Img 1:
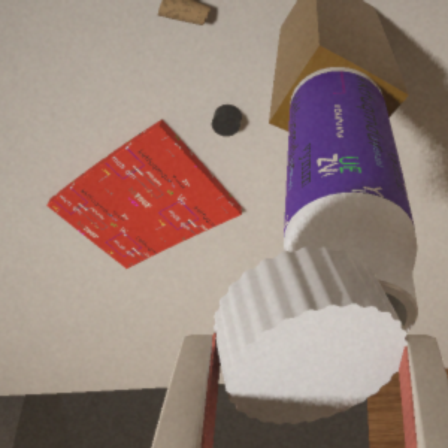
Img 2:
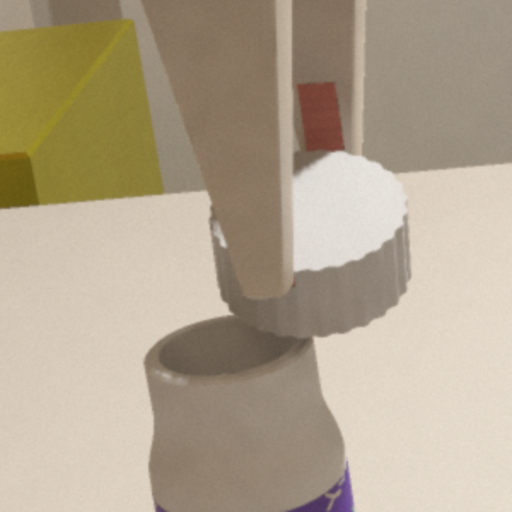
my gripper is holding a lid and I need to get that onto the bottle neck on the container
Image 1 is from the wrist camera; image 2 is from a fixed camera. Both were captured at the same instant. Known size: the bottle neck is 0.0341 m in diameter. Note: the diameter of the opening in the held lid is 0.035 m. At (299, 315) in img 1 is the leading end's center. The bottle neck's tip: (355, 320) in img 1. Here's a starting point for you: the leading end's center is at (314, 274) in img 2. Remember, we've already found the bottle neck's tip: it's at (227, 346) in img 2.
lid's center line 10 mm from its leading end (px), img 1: (311, 348)
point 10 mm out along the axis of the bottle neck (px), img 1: (357, 352)
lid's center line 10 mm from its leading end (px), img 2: (311, 235)
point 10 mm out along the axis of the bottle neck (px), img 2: (220, 299)
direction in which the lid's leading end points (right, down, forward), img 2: [0.05, 0.78, 0.63]
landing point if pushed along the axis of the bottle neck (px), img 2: (321, 315)
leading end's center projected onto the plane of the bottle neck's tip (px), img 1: (299, 284)

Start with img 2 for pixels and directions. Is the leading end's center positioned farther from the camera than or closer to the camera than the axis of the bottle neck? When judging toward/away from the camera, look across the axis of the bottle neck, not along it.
farther

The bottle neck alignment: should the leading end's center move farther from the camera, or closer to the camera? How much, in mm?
8.3 mm closer

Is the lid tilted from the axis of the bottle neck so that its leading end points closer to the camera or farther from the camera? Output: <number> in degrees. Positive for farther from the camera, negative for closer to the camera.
18

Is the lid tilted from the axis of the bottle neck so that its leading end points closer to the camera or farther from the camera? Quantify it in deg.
18° farther

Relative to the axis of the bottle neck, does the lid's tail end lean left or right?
right

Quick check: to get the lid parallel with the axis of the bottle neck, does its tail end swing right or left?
left
